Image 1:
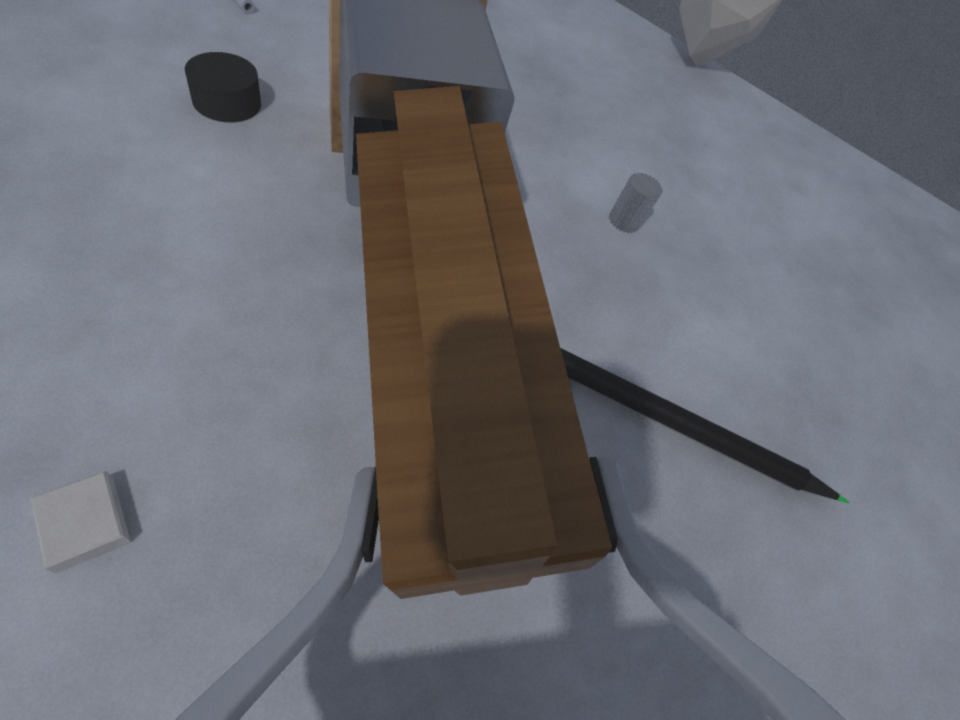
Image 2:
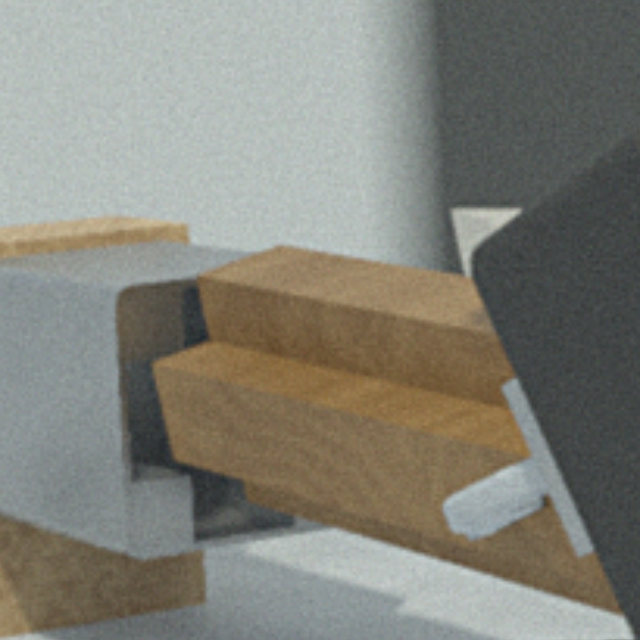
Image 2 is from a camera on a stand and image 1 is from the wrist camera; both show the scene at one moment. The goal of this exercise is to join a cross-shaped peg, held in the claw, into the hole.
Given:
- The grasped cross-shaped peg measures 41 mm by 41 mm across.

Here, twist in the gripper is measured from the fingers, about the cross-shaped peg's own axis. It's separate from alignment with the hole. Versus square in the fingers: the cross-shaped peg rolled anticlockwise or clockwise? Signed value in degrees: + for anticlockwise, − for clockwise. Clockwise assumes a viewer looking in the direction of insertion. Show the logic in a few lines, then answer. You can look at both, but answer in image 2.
Across its tip, its midline runs from (236, 265) to (284, 477)
Square in the fingers, that would run from (232, 267) to (288, 475)
So it's rolled about 2° clockwise
=> -2
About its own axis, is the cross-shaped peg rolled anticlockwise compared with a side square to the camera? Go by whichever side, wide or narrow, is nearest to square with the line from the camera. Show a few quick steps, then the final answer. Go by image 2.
Across its tip, its midline runs from (236, 265) to (284, 477)
Square to the camera, that would run from (286, 262) to (234, 481)
So it's rolled about 30° anticlockwise
=> Yes
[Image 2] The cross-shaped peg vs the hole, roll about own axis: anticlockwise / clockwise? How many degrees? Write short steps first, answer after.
Across its tip, its midline runs from (236, 265) to (284, 477)
Matched to the hole, that would run from (256, 260) to (264, 482)
So it's rolled about 12° anticlockwise
=> 12 deg anticlockwise
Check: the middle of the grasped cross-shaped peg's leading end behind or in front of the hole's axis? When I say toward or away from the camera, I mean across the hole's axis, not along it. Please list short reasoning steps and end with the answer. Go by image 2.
Image 2: tip at (260, 372), hole at (239, 408)
Image 1: tip at (431, 150), hole at (425, 152)
Let g be the gap along the axis, d the offset away from image 2's camera, and s the offset downward in image 2
s ≈ -6.9 mm
In image 2 it looks 2.3 mm out along the axis: 0.54 g + 0.84 d + 0.01 s = 2.3
In image 1 it looks 1.8 mm across the axis (right is positive): 0.84 d - 0.54 s = 1.8
Solving: g = 8.0 mm, d = -2.3 mm
=> In front
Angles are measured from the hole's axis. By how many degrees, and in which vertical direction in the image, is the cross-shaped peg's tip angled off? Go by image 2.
2° up
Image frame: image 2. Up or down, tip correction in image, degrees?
Down 2°
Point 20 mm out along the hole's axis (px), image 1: (433, 197)
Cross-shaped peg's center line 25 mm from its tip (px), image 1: (440, 212)
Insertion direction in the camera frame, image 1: [-0.17, -0.85, 0.49]
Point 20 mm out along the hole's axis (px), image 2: (302, 421)
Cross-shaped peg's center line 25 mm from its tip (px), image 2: (339, 391)
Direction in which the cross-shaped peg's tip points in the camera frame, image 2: [-0.47, -0.06, 0.88]
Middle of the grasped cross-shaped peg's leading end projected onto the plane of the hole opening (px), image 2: (235, 367)
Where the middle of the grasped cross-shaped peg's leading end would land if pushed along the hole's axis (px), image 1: (427, 132)
